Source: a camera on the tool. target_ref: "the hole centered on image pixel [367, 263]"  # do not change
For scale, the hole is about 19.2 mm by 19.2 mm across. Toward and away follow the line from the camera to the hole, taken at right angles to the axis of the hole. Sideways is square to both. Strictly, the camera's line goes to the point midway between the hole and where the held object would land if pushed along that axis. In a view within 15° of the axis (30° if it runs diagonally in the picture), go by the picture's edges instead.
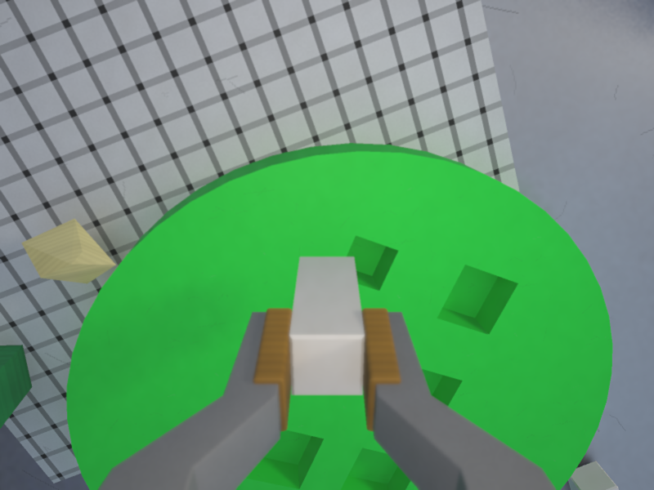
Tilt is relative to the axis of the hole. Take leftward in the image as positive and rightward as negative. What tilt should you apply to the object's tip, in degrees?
7°
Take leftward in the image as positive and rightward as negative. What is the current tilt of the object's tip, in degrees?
-7°
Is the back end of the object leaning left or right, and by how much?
Left, 7°
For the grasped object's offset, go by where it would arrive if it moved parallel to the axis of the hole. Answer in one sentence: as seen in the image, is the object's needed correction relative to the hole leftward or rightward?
Its needed correction is rightward.
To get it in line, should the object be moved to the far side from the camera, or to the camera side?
To the far side from the camera, 9.6 mm.
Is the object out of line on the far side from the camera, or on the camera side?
On the camera side, 9.6 mm.
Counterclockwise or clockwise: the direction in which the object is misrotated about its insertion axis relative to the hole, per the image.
counterclockwise
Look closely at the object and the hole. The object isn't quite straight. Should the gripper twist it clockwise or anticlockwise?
clockwise
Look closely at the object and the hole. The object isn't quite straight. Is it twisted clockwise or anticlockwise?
anticlockwise
